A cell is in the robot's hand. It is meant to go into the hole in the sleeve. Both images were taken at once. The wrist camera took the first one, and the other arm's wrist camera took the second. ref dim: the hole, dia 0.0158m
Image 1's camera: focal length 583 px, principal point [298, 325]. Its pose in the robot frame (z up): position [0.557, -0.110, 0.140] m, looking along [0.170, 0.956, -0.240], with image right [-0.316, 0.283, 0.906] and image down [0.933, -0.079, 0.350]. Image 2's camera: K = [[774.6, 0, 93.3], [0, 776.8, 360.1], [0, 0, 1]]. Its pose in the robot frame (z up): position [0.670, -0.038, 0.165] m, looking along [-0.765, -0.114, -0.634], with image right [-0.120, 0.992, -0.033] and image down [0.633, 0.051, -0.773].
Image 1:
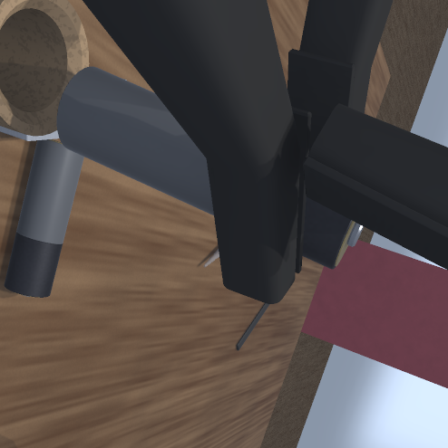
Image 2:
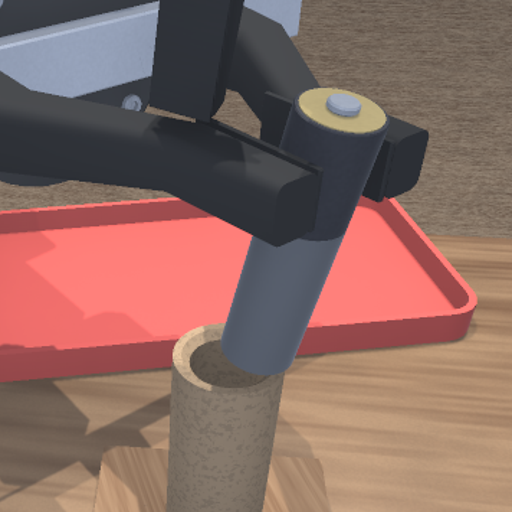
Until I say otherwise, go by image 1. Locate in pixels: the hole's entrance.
[41, 64]

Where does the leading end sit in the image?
[82, 108]

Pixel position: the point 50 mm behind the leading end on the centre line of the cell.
[352, 230]

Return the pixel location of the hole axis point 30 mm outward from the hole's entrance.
[202, 113]

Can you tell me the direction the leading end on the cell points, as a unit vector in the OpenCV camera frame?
[-0.90, -0.42, 0.08]

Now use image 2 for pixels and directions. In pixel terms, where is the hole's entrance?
[228, 356]

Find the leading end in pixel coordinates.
[256, 349]

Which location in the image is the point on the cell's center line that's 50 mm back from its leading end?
[342, 109]

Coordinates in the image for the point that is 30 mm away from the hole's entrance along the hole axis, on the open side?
[242, 225]

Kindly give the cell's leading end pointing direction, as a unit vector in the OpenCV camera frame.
[-0.10, 0.69, 0.71]

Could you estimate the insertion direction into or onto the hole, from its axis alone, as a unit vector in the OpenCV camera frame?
[0.03, 0.77, 0.63]

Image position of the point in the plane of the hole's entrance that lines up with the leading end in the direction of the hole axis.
[253, 371]

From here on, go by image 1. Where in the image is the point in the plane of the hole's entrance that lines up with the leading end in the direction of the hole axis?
[55, 100]

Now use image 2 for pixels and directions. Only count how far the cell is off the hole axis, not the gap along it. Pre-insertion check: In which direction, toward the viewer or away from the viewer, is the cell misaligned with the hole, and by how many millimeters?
Toward the viewer, 4 mm

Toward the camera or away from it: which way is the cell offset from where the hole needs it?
Toward

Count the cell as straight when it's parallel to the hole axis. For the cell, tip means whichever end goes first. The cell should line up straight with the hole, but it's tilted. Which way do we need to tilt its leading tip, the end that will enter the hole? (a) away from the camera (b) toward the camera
b

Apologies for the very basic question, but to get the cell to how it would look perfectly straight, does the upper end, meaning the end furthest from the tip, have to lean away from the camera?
Yes

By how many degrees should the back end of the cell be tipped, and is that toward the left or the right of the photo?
9°, toward the left.
